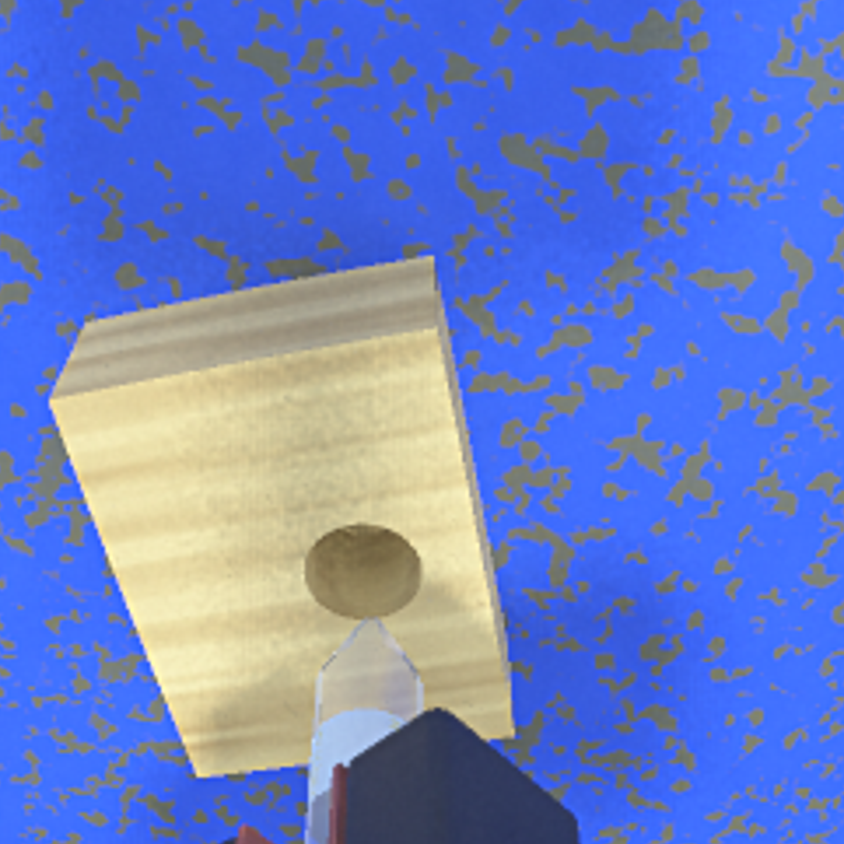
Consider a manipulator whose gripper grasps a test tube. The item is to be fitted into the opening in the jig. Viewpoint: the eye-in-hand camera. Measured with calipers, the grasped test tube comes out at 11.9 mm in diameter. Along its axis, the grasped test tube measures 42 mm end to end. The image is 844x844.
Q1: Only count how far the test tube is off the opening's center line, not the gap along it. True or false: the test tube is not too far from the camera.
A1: False
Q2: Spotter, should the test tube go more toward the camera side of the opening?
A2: Yes
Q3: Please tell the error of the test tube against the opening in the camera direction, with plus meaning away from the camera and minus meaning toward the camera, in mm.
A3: +1.3 mm
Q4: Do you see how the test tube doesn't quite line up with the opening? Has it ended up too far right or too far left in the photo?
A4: It's ended up too far right.
